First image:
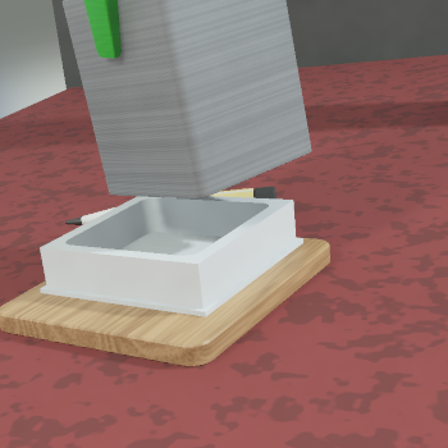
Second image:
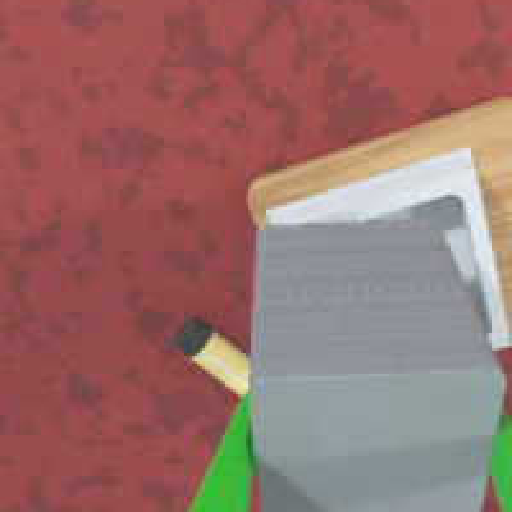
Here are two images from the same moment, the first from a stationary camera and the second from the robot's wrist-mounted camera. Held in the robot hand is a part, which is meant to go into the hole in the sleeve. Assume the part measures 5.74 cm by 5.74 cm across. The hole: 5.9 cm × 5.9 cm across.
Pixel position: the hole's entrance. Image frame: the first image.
[167, 223]
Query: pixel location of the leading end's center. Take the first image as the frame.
[207, 173]
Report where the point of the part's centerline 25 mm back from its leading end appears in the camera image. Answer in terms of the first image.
[194, 108]
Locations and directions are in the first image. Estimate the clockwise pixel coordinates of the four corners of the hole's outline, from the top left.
[59, 243], [147, 197], [273, 203], [192, 256]
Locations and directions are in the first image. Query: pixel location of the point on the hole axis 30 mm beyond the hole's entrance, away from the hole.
[157, 146]
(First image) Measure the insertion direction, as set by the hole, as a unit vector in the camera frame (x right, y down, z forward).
[0.16, 0.92, 0.37]
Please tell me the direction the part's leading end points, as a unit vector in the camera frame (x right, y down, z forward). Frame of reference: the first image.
[0.25, 0.92, 0.31]
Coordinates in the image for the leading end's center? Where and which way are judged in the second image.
[348, 299]
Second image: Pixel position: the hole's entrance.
[396, 291]
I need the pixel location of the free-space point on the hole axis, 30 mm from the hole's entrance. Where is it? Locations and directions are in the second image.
[407, 334]
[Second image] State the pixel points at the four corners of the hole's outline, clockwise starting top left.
[291, 242], [461, 190], [494, 337], [341, 378]
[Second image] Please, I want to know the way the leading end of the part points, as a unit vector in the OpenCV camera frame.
[-0.03, -0.59, 0.81]
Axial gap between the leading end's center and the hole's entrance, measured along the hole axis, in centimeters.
1.54 cm
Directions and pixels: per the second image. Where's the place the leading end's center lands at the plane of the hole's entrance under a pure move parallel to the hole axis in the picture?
[346, 278]
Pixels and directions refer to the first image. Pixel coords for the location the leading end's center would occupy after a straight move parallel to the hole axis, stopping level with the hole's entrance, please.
[212, 212]
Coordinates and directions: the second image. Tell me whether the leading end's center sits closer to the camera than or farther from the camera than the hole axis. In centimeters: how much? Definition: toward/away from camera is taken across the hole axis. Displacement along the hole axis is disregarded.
0.85 cm closer
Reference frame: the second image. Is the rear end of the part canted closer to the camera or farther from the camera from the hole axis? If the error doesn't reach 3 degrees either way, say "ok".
Farther
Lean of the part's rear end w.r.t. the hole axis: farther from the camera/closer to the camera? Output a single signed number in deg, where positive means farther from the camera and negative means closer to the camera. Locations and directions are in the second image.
+6
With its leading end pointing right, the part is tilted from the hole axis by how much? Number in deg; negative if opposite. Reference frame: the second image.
-1
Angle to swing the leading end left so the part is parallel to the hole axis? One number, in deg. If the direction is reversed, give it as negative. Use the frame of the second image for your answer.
-1
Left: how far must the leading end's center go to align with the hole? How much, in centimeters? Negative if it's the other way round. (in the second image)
-1.68
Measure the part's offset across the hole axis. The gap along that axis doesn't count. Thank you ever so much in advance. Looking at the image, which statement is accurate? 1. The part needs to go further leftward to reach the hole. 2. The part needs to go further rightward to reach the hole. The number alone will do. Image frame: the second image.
2
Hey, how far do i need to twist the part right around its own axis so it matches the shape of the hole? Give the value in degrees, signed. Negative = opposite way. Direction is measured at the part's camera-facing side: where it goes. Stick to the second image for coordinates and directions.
-17
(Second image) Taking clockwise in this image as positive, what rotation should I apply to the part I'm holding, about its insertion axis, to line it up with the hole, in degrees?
-17°
